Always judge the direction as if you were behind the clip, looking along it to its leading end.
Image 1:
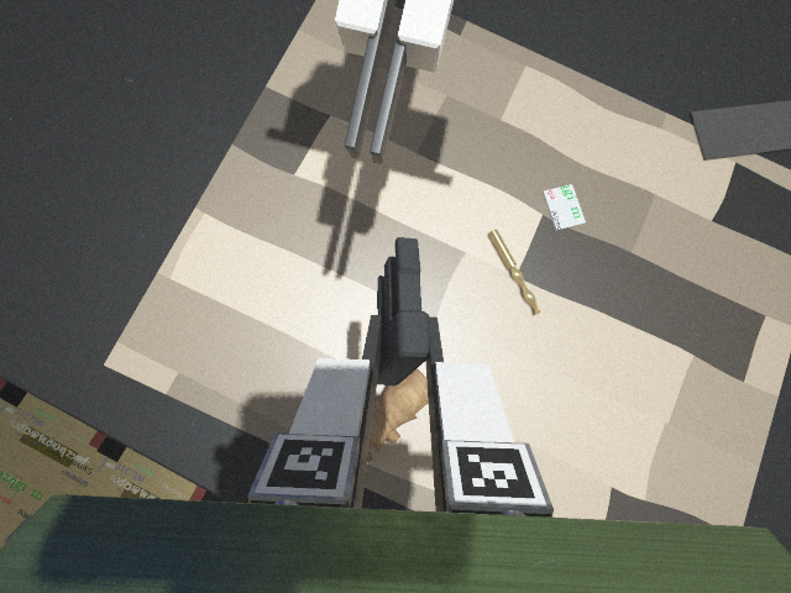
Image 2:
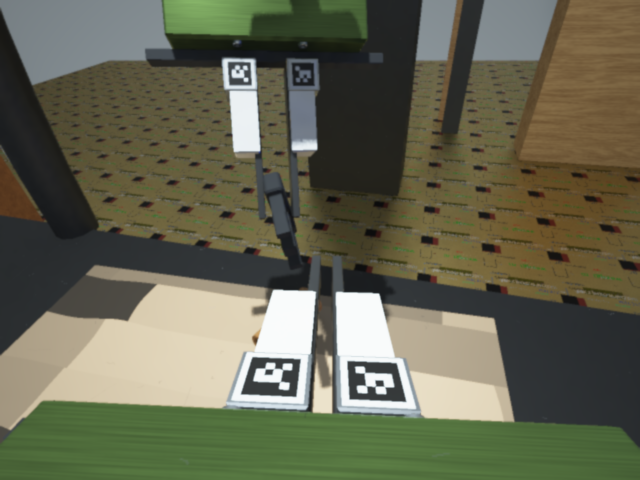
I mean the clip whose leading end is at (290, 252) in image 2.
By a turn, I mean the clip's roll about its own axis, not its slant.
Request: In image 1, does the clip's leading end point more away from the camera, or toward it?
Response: away
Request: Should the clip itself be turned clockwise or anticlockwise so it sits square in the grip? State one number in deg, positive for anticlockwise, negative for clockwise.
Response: 14
